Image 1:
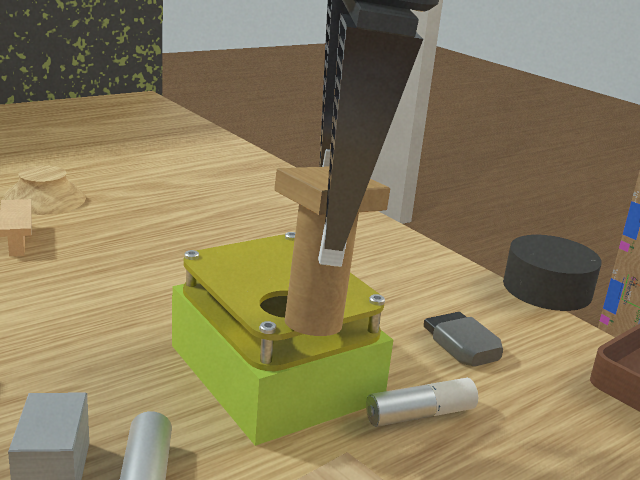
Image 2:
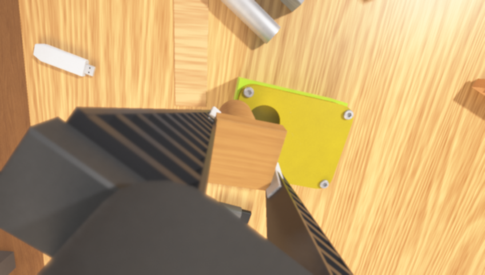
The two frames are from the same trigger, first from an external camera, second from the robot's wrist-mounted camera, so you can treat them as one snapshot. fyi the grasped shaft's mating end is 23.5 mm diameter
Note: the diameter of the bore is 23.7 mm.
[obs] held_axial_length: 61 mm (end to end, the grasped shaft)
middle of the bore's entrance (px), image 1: (287,303)
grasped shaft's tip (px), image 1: (313,323)
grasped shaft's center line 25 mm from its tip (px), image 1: (321,265)
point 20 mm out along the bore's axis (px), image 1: (290,261)
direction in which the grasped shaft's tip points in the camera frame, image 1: [-0.13, 0.94, 0.31]
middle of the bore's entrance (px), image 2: (263,122)
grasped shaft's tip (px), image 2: (234,116)
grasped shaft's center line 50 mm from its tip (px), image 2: (242,147)
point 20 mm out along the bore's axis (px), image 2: (268,129)
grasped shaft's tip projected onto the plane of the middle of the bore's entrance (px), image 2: (234,116)
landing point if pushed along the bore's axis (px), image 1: (313,326)

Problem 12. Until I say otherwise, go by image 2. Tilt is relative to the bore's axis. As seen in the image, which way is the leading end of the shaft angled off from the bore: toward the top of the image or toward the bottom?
top

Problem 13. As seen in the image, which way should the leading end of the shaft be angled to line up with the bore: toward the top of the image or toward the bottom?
bottom

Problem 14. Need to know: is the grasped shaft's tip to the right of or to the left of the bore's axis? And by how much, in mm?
left, 19.9 mm

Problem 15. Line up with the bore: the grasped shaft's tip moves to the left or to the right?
right

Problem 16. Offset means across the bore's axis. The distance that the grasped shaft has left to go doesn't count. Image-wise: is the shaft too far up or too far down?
Too far up

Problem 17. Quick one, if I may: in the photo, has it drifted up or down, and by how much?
Up, 4.5 mm

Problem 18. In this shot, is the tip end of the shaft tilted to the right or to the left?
It's tilted to the left.

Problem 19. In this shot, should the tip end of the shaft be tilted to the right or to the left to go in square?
It should be tilted to the right.

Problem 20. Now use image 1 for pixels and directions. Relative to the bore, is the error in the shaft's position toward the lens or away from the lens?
Toward the lens

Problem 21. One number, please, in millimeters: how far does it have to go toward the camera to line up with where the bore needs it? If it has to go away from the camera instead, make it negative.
-16.9 mm
